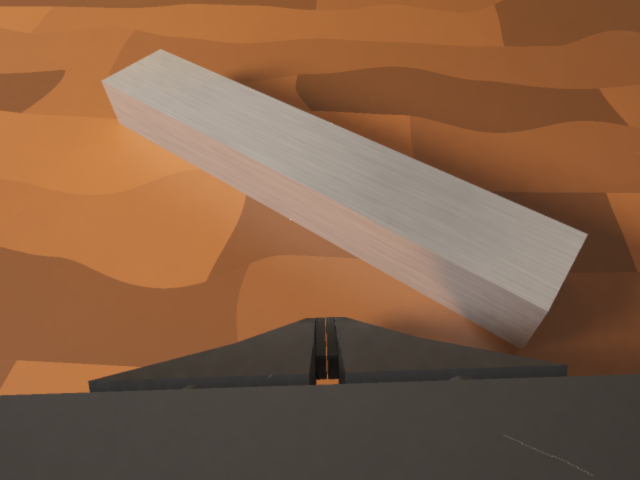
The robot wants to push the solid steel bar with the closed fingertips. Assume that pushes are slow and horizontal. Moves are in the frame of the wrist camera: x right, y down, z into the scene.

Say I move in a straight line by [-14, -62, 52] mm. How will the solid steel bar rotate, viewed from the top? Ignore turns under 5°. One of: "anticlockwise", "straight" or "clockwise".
straight

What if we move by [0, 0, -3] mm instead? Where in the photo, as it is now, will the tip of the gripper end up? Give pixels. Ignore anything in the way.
[325, 329]

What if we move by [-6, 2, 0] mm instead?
[304, 332]

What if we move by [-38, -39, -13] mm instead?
[162, 171]
